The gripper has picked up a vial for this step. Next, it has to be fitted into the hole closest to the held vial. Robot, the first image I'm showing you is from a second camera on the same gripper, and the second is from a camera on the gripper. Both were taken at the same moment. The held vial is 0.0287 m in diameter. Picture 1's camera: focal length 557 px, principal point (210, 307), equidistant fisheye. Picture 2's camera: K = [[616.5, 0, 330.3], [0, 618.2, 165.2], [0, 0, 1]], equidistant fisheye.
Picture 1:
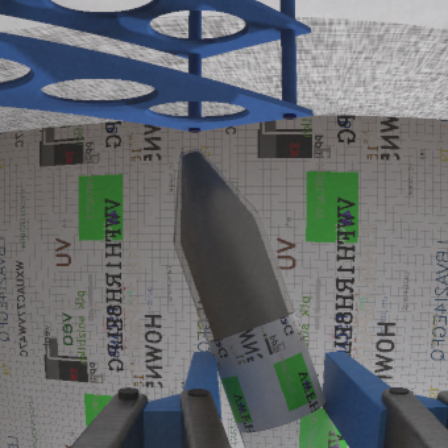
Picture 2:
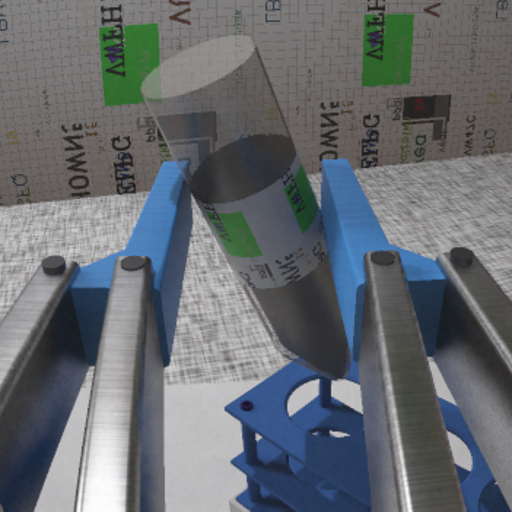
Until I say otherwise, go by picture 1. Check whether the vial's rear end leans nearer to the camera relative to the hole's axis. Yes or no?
yes
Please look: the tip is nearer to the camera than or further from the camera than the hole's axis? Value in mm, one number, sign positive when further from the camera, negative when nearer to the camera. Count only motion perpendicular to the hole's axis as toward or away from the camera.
1
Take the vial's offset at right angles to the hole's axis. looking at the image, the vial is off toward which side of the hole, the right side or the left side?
the left side
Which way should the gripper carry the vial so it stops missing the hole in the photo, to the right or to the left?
It should carry it to the right.
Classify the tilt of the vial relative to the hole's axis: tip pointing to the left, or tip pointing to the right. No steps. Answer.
left
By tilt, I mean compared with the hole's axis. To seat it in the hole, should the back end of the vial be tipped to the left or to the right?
left
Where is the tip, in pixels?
(189, 153)
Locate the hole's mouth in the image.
(197, 112)
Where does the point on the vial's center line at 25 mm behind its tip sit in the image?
(215, 225)
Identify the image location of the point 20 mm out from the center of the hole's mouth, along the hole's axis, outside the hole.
(197, 174)
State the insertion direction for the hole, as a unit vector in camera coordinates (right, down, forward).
[0.00, -0.99, -0.15]
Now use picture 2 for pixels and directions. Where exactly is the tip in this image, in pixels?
(339, 372)
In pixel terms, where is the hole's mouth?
(331, 403)
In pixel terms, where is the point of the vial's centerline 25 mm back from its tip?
(316, 326)
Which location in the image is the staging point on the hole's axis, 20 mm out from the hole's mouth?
(333, 360)
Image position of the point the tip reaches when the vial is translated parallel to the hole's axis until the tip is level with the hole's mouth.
(337, 400)
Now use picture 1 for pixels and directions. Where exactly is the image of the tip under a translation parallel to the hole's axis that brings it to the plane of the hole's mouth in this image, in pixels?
(190, 113)
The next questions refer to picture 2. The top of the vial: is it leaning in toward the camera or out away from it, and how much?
In toward the camera, 13 degrees
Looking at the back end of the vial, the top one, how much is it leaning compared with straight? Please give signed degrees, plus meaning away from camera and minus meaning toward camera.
-13°
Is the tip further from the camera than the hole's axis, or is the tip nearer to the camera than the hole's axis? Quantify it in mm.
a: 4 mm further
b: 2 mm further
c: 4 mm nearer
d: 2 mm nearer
b
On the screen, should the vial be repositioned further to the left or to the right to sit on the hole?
It should be repositioned further to the left.
